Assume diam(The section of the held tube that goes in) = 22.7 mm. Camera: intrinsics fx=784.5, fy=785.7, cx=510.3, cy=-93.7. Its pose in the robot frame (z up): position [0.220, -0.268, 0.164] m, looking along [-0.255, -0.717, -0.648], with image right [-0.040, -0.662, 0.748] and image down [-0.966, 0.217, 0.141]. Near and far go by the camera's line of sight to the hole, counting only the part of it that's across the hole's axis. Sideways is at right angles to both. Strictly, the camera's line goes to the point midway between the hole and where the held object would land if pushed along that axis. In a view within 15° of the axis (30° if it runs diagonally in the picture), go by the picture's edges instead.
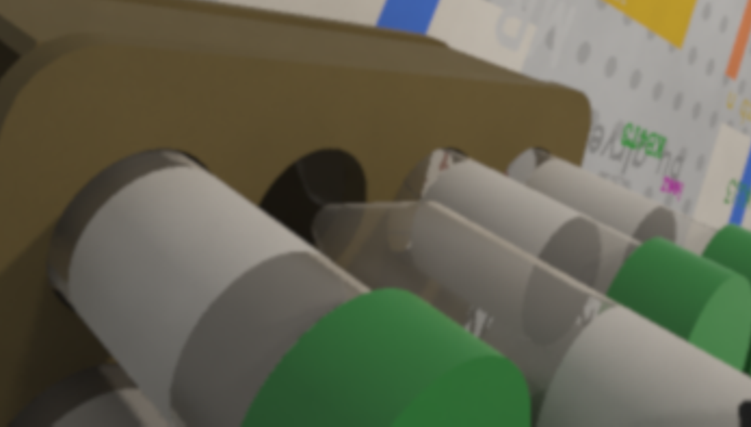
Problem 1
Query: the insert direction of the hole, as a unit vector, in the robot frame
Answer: [0.00, 0.00, -1.00]
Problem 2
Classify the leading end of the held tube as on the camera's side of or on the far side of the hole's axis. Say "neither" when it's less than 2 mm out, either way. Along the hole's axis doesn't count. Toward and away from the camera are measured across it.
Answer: neither
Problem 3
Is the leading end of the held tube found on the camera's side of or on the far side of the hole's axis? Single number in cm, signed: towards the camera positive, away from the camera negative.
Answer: -0.03
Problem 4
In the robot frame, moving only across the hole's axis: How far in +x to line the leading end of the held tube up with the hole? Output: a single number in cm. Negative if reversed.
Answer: -0.01
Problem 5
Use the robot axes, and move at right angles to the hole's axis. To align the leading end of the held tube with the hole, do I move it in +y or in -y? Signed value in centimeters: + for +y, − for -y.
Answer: +0.07
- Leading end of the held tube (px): (326, 221)
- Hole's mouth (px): (311, 216)
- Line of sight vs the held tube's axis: 46 degrees
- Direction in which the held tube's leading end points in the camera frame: [-0.75, -0.14, 0.65]
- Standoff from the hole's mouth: 0.31 cm
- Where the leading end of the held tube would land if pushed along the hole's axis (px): (315, 214)
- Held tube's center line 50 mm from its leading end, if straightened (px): (554, 374)
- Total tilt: 0 degrees
